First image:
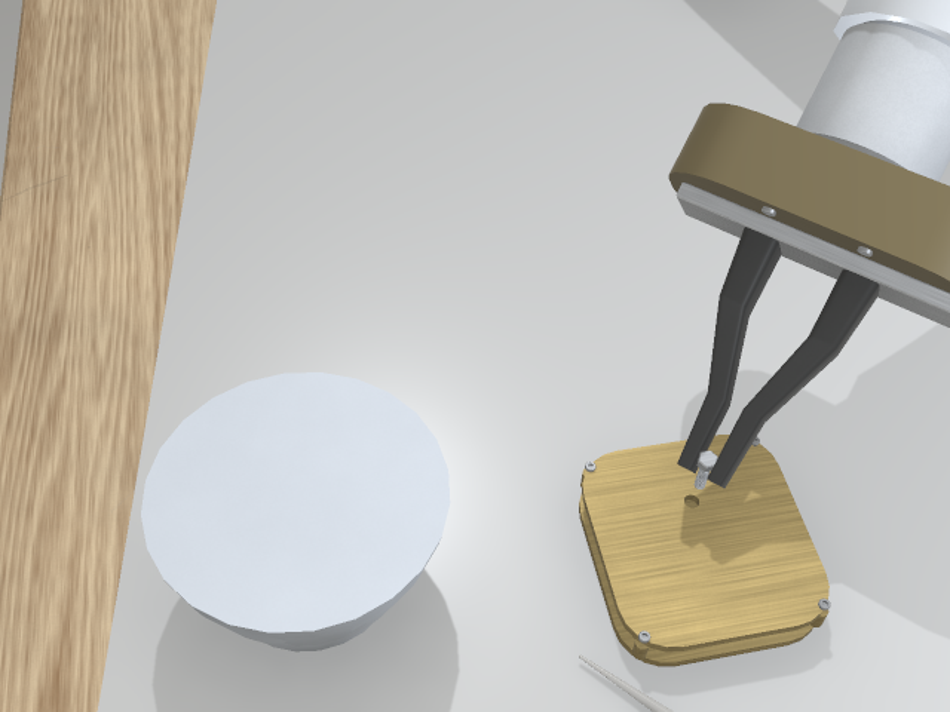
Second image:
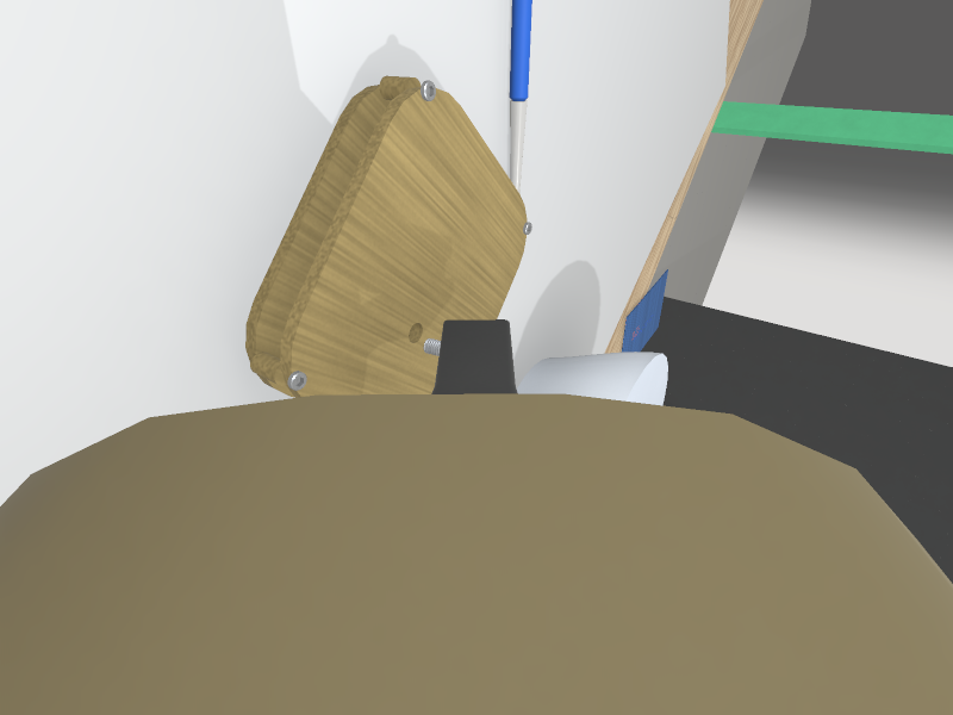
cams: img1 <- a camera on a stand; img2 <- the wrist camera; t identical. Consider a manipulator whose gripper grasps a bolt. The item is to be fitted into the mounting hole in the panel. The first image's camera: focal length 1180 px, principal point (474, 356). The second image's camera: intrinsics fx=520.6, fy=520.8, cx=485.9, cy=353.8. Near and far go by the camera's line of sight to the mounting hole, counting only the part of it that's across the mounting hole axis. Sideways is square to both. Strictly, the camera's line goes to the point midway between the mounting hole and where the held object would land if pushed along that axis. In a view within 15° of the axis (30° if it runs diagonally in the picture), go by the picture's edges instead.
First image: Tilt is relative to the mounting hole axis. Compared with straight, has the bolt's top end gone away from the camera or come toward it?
Toward

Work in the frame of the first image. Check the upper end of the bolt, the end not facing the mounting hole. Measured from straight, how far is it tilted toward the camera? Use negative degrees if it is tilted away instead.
7°

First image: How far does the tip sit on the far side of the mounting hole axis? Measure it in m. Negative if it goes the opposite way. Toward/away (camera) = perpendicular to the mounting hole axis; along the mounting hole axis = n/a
0.0032

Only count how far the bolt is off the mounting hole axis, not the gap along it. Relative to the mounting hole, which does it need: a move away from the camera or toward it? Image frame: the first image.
toward
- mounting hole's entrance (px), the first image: (691, 501)
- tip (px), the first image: (699, 484)
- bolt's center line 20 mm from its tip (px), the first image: (708, 459)
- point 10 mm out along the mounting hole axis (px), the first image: (696, 486)
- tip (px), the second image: (427, 345)
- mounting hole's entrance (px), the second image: (415, 333)
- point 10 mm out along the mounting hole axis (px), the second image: (445, 343)
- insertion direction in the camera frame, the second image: [-0.83, -0.30, 0.48]
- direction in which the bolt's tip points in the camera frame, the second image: [-0.89, -0.21, 0.41]
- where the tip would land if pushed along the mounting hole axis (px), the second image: (407, 338)
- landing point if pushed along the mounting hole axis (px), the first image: (696, 495)

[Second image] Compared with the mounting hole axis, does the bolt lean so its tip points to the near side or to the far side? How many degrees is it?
near side, 4 deg
